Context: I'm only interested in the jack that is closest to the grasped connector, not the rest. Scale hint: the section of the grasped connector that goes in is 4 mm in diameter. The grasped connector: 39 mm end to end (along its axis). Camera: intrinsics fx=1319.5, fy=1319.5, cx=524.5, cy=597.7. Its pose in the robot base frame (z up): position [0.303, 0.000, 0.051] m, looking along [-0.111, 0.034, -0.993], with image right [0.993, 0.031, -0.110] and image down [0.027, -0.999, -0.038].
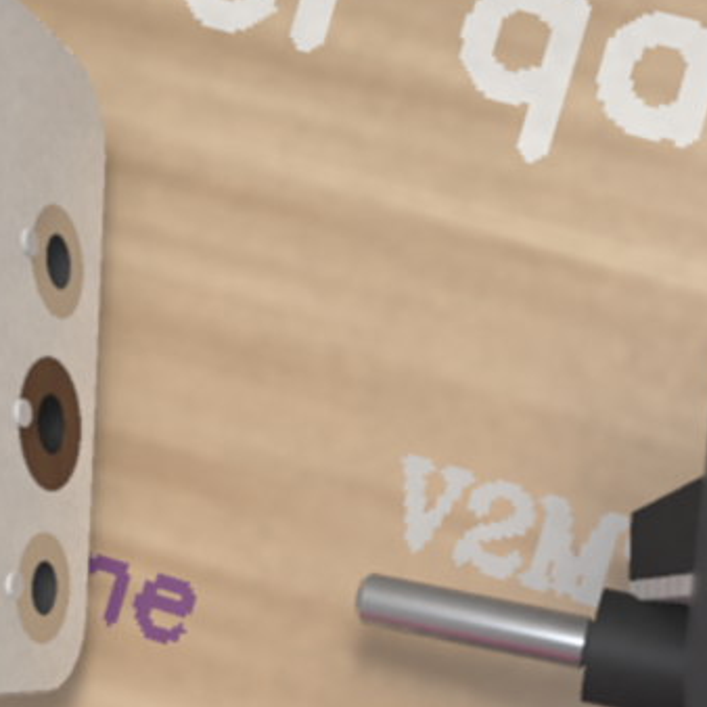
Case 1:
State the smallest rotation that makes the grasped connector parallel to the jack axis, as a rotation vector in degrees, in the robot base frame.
[0, 0, 10]
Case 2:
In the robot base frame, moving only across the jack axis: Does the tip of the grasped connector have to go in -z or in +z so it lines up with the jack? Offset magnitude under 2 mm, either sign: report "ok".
ok
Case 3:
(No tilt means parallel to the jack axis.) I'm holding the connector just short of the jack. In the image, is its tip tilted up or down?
Up
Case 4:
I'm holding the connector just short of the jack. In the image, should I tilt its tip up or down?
Down
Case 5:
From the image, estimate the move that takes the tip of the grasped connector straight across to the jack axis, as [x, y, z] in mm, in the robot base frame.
[0.0, 0.0, 0.1]
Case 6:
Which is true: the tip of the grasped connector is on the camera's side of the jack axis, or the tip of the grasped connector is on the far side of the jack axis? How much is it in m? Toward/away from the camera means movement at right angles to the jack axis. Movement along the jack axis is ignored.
0.0001 m to the far side
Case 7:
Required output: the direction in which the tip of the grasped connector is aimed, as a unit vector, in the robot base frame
[-0.99, 0.17, -0.01]
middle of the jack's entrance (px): (43, 588)
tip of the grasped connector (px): (360, 596)
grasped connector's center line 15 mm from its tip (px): (553, 636)
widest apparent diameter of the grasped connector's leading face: 37 px
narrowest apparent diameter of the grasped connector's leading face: 9 px
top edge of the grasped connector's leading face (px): (363, 578)
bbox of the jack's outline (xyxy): [30, 560, 56, 615]
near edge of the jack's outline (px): (30, 587)
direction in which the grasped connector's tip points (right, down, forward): [-0.97, -0.20, 0.12]
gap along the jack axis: 0.0252 m
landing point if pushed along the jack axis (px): (44, 588)
